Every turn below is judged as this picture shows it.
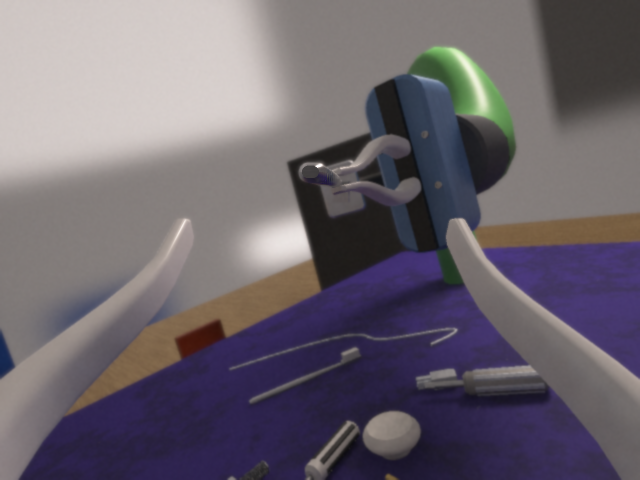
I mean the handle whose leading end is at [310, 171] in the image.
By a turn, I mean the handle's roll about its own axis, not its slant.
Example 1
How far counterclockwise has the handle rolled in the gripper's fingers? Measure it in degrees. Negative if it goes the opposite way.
-16
